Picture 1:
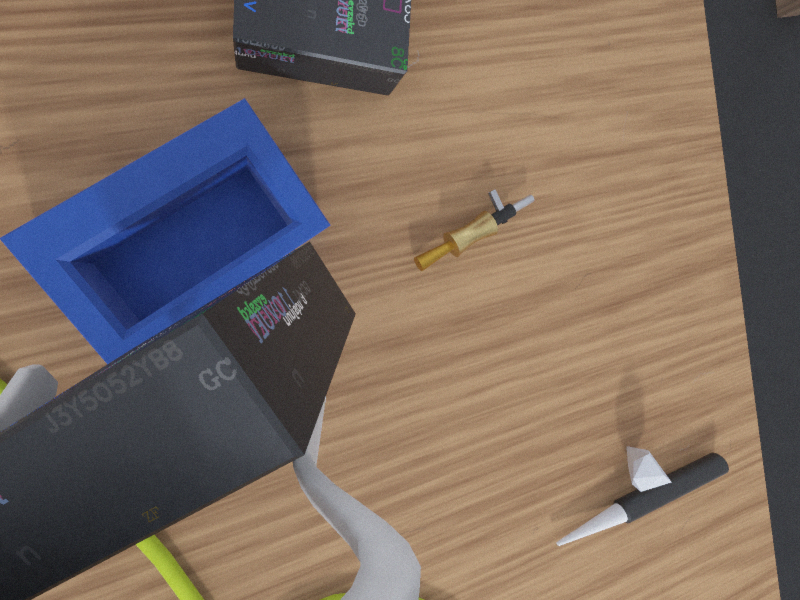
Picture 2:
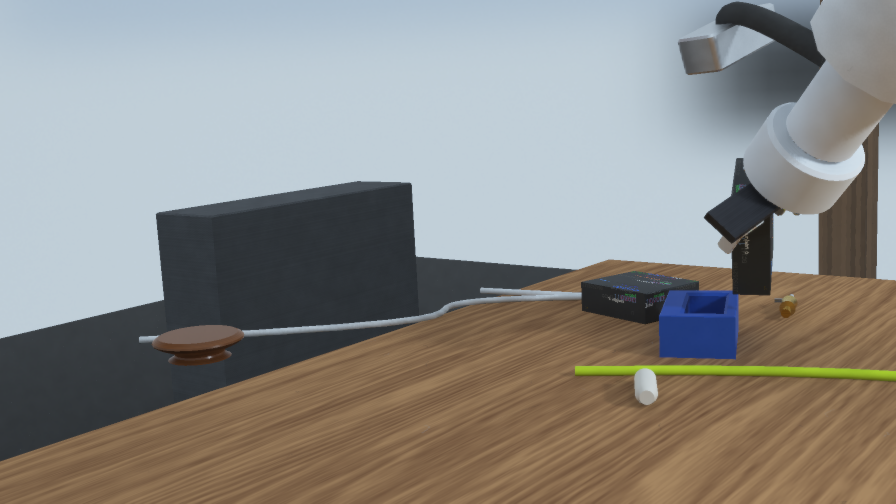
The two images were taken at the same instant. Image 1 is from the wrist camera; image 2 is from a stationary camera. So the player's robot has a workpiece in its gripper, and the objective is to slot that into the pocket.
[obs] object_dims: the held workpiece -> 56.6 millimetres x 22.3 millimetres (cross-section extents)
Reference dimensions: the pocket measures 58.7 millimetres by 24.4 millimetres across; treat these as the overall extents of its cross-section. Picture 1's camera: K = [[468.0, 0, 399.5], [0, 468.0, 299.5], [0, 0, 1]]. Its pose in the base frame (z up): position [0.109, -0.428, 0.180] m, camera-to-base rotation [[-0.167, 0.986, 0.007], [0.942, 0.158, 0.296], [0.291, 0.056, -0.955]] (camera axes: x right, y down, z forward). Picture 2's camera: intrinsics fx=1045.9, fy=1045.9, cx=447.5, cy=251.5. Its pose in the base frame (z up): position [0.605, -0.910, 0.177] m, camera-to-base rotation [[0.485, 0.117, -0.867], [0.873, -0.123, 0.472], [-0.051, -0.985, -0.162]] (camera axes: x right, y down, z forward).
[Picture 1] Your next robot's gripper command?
Tilt the workpiece's rear end 17° right and 11° up in the image, pivoting on its leading end. Roll it 2° counterclockwise, as seen from its rear end. Move the workpiece 17 mm left and 25 mm up in the image. Then slide it straight in.
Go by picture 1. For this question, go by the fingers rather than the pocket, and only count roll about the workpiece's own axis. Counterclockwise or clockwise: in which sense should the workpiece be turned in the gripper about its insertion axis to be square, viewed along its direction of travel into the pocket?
Clockwise
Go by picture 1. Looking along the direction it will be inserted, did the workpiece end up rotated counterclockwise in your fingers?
Yes
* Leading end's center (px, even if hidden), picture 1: (245, 329)
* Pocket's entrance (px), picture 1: (187, 240)
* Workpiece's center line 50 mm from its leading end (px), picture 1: (146, 424)
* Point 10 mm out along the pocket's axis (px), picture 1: (182, 237)
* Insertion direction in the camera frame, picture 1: [-0.29, -0.06, 0.96]
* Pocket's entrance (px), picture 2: (705, 302)
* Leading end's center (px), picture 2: (753, 271)
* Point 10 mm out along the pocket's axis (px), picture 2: (705, 287)
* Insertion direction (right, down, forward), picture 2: [0.05, 0.99, 0.16]
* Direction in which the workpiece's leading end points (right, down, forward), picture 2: [0.15, 0.86, 0.49]
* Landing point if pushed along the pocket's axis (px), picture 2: (753, 303)
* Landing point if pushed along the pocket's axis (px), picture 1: (247, 321)
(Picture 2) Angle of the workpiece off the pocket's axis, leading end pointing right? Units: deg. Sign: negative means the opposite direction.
1
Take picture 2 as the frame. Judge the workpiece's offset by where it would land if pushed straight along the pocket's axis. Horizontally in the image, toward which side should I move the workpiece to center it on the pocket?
The left.
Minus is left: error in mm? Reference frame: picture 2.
30 mm
